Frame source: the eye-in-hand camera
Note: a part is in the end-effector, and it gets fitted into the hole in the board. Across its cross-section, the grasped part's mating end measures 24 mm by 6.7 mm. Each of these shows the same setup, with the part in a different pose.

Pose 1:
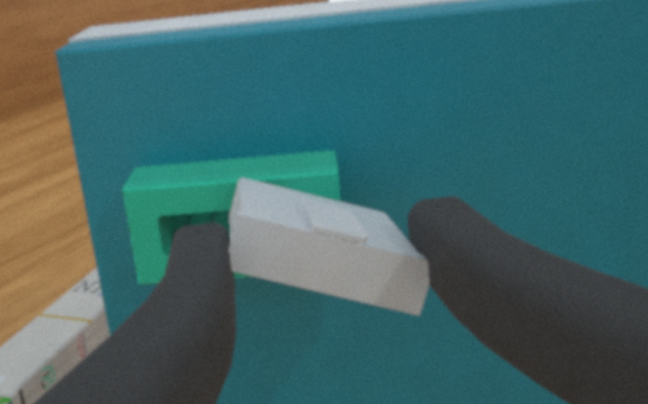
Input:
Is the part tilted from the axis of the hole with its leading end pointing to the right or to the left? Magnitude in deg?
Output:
5° left
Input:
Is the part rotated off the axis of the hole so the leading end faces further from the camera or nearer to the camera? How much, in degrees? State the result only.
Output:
8° further
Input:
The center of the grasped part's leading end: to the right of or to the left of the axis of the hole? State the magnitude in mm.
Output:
11 mm right
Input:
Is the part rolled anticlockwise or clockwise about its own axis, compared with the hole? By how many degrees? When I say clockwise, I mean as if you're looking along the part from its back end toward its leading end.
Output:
21° clockwise
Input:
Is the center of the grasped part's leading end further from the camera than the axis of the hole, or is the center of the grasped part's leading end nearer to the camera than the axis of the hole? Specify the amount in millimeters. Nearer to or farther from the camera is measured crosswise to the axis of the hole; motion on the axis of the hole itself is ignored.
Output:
4 mm nearer
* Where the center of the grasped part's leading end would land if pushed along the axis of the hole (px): [307, 212]
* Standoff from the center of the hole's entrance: 1 mm

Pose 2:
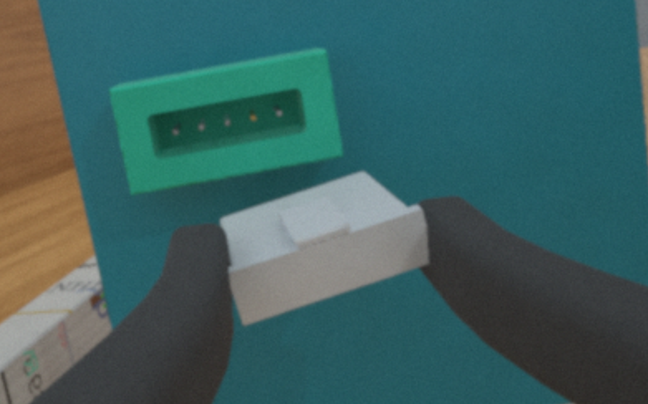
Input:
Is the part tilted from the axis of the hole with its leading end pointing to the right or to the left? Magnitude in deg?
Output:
4° left
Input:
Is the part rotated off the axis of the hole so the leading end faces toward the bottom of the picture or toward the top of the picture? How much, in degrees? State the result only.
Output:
1° up
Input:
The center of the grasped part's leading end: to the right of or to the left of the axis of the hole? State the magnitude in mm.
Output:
11 mm right
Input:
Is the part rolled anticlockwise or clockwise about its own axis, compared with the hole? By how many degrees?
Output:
7° anticlockwise
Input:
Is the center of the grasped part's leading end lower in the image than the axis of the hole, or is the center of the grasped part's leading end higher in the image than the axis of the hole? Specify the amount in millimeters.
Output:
14 mm lower
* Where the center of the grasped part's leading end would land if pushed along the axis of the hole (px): [296, 208]
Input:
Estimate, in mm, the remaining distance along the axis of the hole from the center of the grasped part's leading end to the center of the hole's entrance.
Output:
Can't tell exactly from nearly end-on: probably 0 to 9 mm. A side view would settle it.

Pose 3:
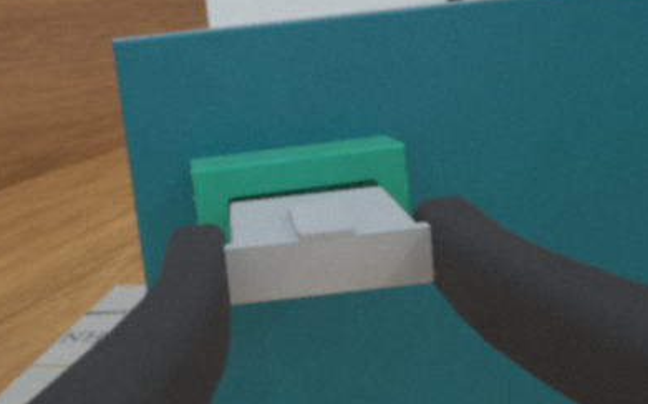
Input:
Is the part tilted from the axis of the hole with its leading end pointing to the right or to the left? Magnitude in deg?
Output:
4° right
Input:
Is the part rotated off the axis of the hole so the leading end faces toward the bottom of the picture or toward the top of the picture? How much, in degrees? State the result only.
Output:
1° up
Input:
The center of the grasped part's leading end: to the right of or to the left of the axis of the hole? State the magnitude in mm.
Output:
0 mm
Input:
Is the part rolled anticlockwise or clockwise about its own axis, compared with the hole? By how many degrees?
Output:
0°
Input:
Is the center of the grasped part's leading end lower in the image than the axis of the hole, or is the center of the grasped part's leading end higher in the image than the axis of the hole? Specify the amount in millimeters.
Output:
0 mm
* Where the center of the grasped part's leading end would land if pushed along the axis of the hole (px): [304, 210]
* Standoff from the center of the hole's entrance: 3 mm

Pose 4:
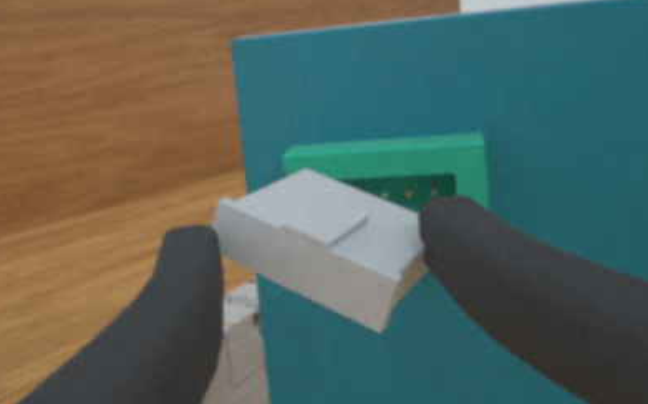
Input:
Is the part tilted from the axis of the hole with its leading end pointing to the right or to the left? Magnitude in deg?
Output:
16° right
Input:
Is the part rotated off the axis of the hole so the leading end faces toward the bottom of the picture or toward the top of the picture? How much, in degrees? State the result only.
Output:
2° up
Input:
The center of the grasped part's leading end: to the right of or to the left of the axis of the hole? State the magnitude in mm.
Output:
2 mm left
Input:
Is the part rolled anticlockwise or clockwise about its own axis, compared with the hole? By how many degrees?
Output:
22° clockwise
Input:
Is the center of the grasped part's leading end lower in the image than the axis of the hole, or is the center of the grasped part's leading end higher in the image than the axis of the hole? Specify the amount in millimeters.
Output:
1 mm higher
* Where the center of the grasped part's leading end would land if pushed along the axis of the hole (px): [374, 192]
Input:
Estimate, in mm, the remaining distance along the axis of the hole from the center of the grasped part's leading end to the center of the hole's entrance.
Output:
Can't tell exactly from nearly end-on: probably 8 to 22 mm. A side view would settle it.
